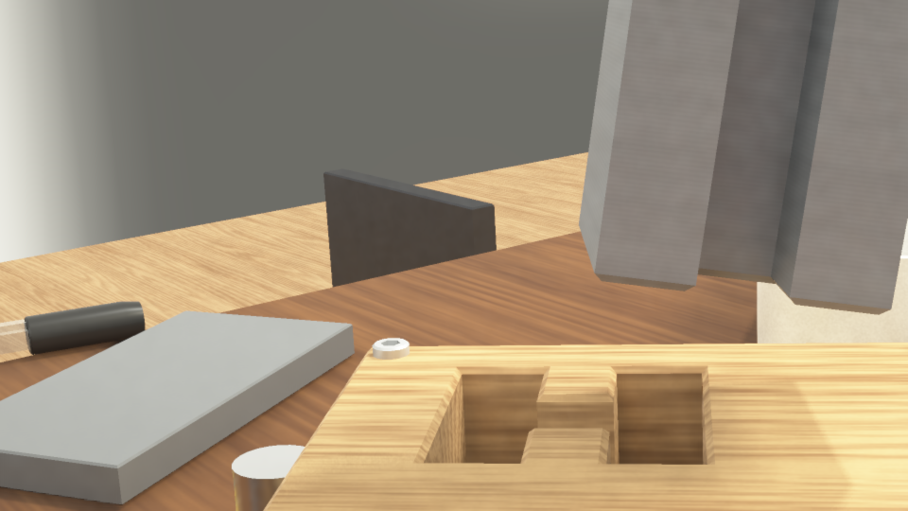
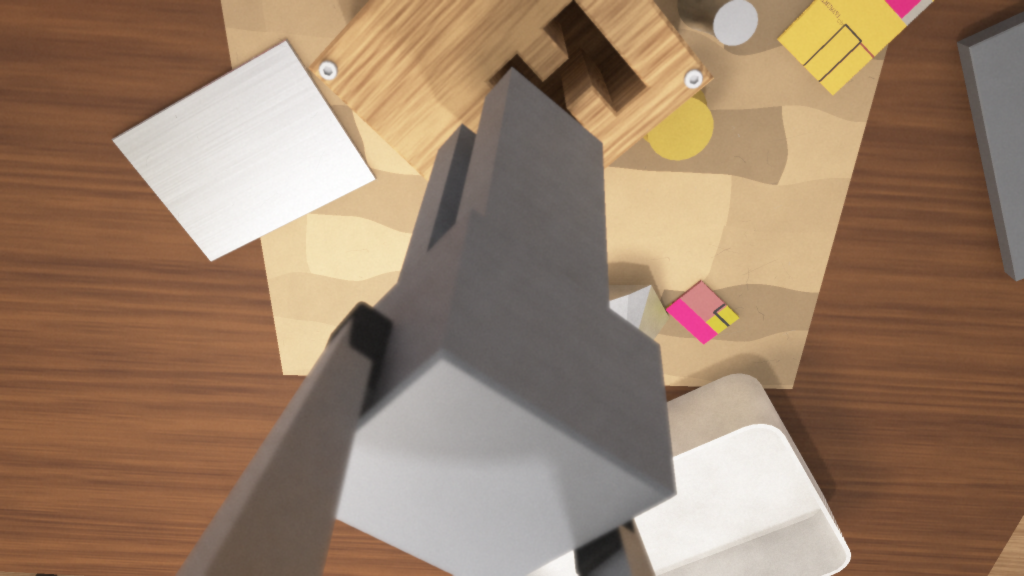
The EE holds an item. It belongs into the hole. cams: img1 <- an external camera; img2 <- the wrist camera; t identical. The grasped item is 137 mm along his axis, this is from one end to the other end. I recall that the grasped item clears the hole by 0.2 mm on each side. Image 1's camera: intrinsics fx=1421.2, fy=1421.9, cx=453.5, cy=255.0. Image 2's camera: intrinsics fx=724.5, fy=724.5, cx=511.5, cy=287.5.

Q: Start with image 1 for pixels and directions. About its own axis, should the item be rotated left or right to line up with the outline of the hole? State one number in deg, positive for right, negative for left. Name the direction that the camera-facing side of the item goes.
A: -6

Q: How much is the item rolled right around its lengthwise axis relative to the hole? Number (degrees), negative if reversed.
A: 6

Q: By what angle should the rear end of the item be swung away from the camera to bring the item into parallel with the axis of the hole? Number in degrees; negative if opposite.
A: -4

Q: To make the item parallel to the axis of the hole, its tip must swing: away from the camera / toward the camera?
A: Away

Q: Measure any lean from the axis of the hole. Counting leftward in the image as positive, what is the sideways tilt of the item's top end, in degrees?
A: -9°

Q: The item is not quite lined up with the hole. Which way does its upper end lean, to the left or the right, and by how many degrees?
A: To the right, 9°

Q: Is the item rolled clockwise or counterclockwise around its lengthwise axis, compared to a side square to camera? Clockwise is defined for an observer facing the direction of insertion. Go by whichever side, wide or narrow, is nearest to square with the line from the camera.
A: Counterclockwise

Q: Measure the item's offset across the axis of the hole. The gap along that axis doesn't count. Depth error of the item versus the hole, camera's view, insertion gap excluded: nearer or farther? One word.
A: nearer

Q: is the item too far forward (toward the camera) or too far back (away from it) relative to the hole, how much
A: too far forward, 1.5 mm
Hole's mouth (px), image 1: x=571, y=410
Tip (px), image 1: x=718, y=270
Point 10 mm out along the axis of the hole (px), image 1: x=569, y=347
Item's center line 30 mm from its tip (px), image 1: x=751, y=63
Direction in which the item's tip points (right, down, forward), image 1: [-0.12, 0.98, 0.19]
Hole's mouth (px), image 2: x=567, y=84
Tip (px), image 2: x=519, y=144
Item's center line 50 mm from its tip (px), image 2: x=507, y=231
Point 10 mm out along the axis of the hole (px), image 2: x=569, y=92
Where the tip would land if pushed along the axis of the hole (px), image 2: x=519, y=124
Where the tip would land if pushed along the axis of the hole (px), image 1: x=720, y=412

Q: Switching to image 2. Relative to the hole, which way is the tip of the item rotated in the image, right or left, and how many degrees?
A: Right, 5 degrees

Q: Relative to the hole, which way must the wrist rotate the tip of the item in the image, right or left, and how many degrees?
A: Left, 5 degrees

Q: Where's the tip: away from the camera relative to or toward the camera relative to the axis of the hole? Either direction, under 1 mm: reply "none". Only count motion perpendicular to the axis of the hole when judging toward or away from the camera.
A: Away

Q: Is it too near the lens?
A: No
